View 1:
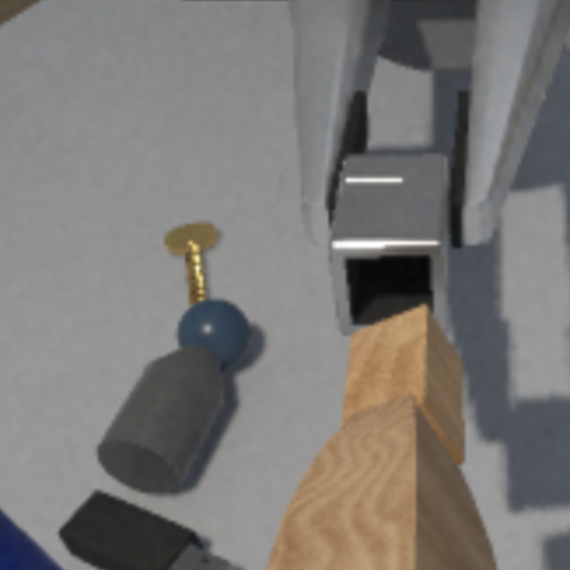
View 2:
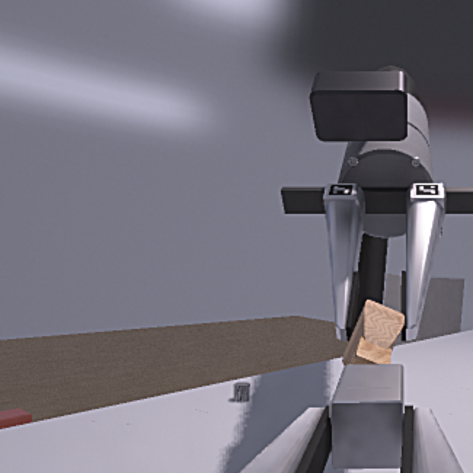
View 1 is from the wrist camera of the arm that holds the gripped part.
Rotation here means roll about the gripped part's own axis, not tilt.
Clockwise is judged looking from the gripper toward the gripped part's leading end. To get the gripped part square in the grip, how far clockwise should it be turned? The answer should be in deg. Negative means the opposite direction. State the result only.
+24
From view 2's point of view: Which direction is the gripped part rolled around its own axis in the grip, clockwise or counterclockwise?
clockwise
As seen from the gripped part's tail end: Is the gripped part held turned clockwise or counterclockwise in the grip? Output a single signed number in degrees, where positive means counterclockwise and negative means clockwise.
+24
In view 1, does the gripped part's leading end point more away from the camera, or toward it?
away
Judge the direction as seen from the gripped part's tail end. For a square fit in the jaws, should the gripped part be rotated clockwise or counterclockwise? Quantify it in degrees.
24° clockwise
